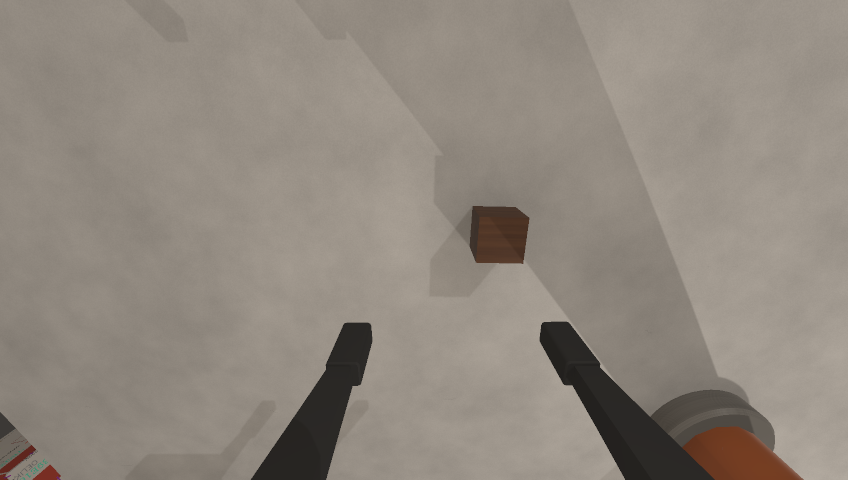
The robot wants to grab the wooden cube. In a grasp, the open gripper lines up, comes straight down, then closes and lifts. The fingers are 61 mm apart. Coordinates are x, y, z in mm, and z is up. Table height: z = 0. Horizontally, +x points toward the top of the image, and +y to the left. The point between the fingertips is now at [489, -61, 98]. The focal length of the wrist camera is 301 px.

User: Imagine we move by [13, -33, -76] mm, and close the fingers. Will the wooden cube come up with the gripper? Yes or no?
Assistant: Yes

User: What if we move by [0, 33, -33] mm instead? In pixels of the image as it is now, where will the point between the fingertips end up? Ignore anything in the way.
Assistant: [378, 289]

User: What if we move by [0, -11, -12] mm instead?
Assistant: [481, 314]

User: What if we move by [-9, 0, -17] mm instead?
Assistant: [451, 325]

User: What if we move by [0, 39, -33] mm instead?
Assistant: [366, 288]

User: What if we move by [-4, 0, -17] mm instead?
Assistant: [451, 316]

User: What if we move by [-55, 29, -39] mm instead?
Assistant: [392, 373]
